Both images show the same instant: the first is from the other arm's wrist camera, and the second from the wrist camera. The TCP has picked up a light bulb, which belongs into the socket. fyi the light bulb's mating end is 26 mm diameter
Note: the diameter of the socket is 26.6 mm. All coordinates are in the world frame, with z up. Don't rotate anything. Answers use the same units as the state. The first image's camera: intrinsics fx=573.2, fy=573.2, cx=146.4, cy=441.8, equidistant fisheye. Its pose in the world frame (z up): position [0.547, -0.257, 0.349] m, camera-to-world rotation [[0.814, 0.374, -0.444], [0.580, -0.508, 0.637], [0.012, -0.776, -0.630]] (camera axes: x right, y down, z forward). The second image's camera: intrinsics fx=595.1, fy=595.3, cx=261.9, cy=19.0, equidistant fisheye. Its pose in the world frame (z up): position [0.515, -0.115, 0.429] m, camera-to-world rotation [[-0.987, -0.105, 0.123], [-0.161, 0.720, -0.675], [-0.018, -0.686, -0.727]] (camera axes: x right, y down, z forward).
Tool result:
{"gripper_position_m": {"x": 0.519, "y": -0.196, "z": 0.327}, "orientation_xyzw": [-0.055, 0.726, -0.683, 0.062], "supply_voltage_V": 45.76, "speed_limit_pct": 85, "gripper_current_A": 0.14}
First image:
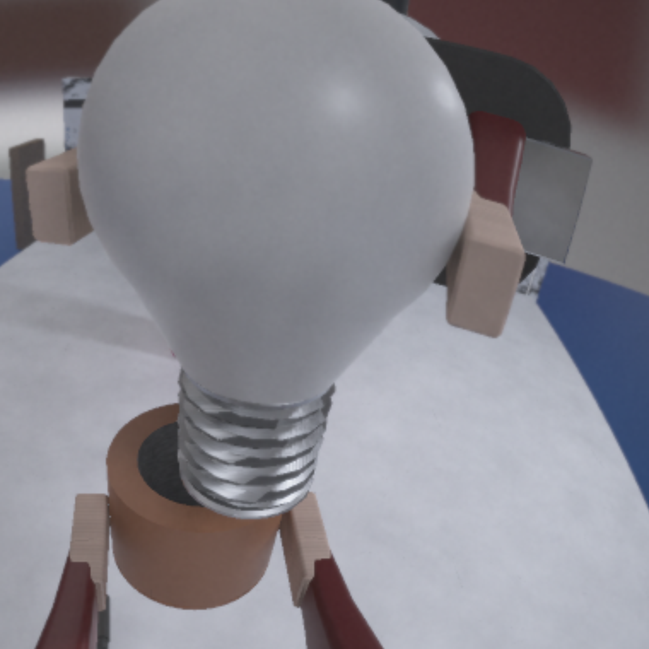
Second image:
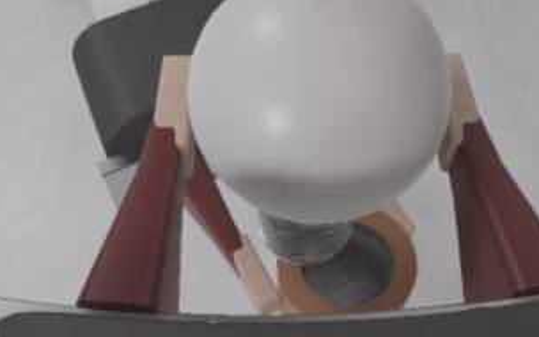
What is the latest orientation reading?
[-0.055, 0.726, -0.683, 0.062]
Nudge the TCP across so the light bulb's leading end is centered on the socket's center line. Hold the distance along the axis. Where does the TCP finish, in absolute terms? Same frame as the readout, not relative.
{"x": 0.506, "y": -0.190, "z": 0.328}
